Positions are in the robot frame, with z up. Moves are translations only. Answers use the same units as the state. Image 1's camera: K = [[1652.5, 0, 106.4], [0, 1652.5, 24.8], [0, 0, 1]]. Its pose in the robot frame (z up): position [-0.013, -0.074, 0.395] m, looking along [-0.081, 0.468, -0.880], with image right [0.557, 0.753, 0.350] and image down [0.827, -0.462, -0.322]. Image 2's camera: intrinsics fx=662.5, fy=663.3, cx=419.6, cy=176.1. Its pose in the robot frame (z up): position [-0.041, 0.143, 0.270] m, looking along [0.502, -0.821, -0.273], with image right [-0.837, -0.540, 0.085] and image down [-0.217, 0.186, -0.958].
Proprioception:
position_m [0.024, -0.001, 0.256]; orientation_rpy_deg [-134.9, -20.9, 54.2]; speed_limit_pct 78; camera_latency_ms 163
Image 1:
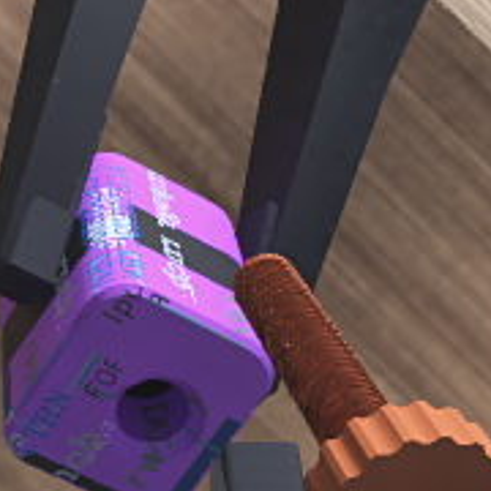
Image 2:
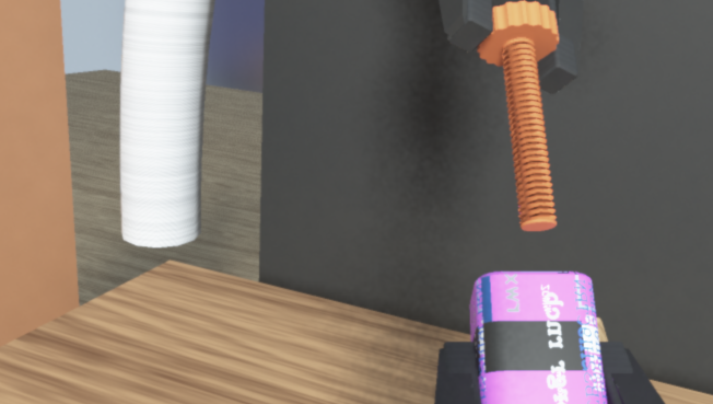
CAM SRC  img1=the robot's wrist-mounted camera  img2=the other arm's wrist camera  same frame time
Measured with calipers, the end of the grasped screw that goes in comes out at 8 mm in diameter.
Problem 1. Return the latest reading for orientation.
[-134.9, -20.9, 54.2]
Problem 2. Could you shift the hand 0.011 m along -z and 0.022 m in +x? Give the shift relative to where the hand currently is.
[0.022, 0.000, -0.011]
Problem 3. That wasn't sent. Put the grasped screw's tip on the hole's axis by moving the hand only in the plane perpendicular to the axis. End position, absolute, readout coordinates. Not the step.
[0.034, -0.016, 0.238]
